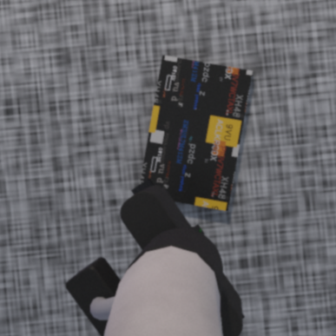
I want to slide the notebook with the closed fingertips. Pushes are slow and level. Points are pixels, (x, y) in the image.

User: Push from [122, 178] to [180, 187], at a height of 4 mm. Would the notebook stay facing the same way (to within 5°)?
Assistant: No.
